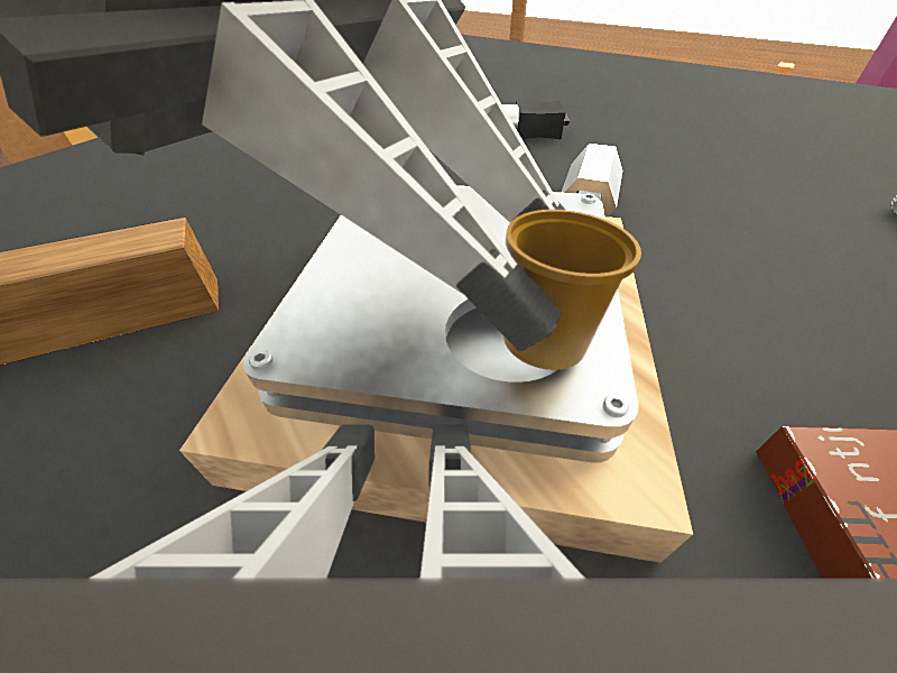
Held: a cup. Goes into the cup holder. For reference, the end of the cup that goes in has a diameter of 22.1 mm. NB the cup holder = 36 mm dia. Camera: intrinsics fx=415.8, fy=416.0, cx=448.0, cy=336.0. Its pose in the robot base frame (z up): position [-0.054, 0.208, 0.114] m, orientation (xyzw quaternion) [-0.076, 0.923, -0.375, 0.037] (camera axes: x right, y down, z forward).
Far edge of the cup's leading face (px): (547, 314)
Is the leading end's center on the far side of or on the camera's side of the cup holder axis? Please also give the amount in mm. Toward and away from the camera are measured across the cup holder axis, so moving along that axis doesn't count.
3.6 mm to the camera's side
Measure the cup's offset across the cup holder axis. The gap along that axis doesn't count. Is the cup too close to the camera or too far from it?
Too close
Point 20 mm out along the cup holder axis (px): (516, 274)
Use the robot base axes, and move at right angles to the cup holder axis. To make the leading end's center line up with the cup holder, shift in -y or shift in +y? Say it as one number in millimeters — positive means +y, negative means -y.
-4.4
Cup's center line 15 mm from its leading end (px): (557, 294)
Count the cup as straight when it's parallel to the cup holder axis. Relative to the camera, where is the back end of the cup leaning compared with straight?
Away from the camera
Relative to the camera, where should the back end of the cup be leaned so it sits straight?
Toward the camera
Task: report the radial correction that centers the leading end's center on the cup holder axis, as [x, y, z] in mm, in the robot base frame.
[9.5, -4.4, 0.0]
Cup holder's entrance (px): (508, 331)
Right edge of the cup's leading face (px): (586, 348)
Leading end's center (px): (544, 339)
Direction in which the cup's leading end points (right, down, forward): [-0.05, 0.74, 0.67]
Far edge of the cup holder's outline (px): (517, 291)
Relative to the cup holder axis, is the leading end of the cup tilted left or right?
Left
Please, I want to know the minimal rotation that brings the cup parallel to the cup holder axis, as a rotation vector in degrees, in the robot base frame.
[-4, 3, 0]
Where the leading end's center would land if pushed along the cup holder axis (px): (543, 346)
